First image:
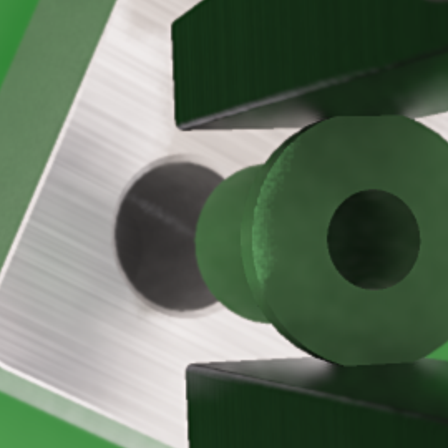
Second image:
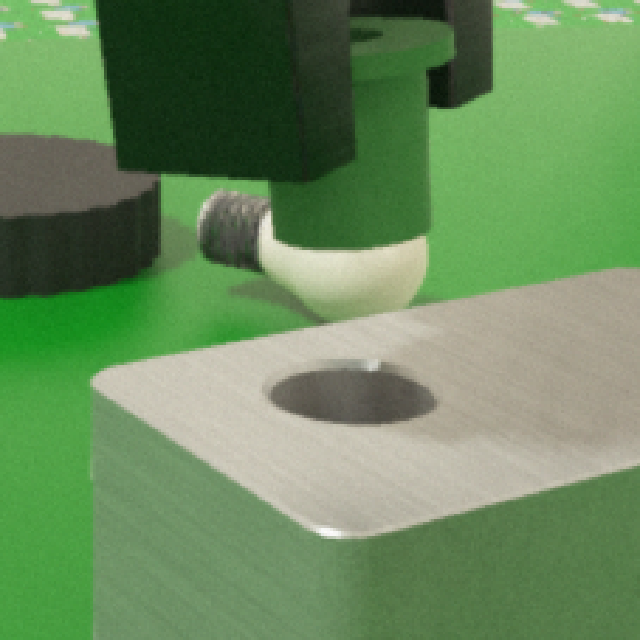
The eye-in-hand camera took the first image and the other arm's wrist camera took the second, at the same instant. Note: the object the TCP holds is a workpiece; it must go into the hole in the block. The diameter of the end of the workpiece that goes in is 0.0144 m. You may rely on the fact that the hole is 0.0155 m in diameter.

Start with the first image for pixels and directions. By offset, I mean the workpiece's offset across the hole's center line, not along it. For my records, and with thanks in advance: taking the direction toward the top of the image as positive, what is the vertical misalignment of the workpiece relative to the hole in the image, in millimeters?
-1.5 mm
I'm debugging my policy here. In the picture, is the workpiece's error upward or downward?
Downward
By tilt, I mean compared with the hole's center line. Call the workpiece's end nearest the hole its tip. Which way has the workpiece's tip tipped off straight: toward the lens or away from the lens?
Away from the lens, by 6°.
